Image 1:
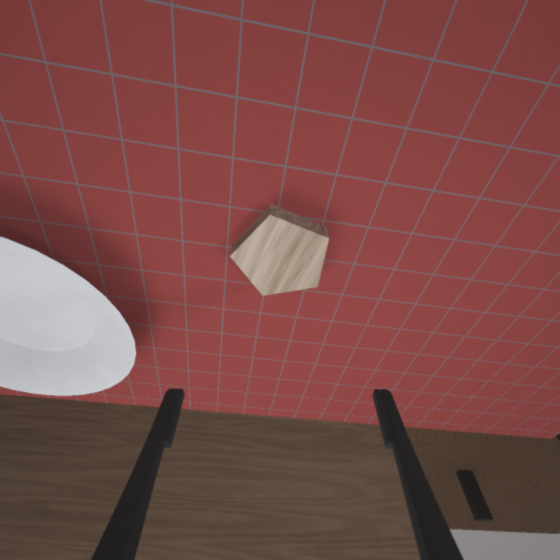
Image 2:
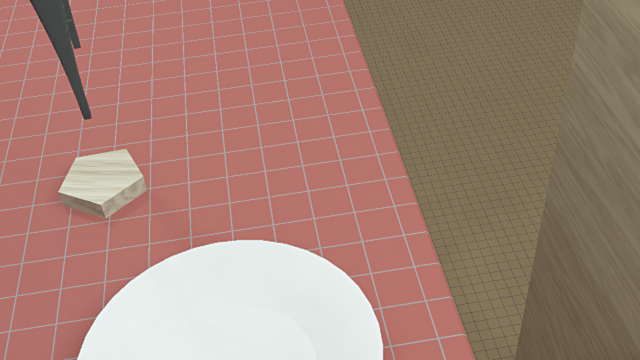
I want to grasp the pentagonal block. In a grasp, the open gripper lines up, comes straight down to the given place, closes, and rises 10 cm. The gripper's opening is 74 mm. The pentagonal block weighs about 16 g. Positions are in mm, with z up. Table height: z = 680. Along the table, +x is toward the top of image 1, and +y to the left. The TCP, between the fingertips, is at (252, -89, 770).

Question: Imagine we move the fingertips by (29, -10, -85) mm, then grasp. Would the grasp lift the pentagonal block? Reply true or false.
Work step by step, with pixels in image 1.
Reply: Open fingertips: (229, 219) and (365, 220)
Their height above the table: 5 mm
Way in: clear.
The fingers overlap it by 8 mm from their tips.
They only catch its edge, so the first finger pushes it aside.
Answer: false
